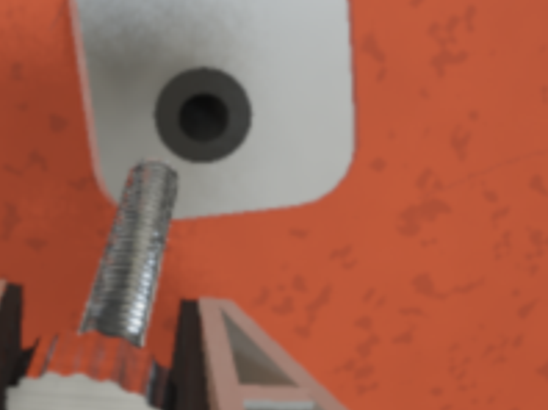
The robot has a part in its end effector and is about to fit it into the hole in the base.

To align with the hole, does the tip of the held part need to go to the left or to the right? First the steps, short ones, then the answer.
Tip at (153, 178), hole at (203, 117)
Gap along the axis ≈ 18.7 mm
Pushed straight in, it lands at (152, 136)
Its miss has a component of 53.5 px to the left
Scale that way ≈ 5.83 px/mm
Offset = 53.5 / 5.83 = 9.2 mm
=> Right

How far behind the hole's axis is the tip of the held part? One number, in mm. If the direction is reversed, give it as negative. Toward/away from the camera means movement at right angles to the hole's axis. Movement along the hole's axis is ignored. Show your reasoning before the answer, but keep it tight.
Tip at (153, 178), hole at (203, 117)
Gap along the axis ≈ 18.7 mm
Pushed straight in, it lands at (152, 136)
Its miss has a component of 11.3 px away from the viewer
Scale that way ≈ 5.51 px/mm
Offset = 11.3 / 5.51 = 2.1 mm
=> 2.1

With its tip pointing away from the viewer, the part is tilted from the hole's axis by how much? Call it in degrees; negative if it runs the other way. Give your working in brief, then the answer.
Tip at (153, 178)
30 mm back along its center line: (114, 323)
If it were straight, that would be at (157, 277)
The difference has a component of 47.2 px away from the viewer
At about 7.13 px/mm, that's 47.2 / 7.13 = 6.6 mm
Its tail end leans asin(6.6 / 30) = 13° that way, so its tip points toward the viewer
=> -13

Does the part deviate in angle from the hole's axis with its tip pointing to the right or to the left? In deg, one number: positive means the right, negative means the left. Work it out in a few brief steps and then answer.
Tip at (153, 178)
30 mm back along its center line: (114, 323)
If it were straight, that would be at (157, 277)
The difference has a component of 50.4 px to the left
At about 8.38 px/mm, that's 50.4 / 8.38 = 6.0 mm
Its tail end leans asin(6.0 / 30) = 12° that way, so its tip points to the right
=> 12

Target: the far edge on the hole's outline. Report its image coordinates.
(206, 142)

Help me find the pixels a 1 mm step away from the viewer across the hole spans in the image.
5.5

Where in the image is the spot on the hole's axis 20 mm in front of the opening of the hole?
(213, 160)

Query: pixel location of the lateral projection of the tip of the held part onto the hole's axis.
(212, 157)
